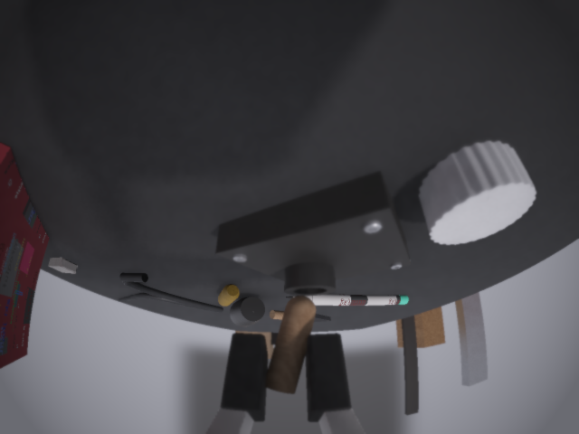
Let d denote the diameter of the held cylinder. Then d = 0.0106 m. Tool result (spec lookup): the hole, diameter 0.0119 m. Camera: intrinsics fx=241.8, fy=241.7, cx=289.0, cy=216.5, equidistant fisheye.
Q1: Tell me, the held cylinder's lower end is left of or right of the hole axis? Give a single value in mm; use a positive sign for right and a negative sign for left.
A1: -2.2
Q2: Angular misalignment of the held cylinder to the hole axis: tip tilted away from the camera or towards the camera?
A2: Away
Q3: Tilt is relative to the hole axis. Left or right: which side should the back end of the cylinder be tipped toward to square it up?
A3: Right
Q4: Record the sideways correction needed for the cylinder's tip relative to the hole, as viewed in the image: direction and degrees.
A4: Left, 14.3°
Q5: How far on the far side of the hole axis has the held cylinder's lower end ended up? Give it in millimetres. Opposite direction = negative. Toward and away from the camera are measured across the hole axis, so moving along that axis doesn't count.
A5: -0.5
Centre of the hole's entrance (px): [310, 291]
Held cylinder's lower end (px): [304, 296]
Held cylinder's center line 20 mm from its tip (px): [289, 351]
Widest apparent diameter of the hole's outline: 34 px
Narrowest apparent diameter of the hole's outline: 7 px
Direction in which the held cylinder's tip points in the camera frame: [0.25, -0.81, 0.53]
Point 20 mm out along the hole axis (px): [311, 347]
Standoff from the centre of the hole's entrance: 2.0 mm
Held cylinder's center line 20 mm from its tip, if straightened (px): [304, 353]
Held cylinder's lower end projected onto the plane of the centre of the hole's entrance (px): [304, 291]
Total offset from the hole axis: 2.2 mm
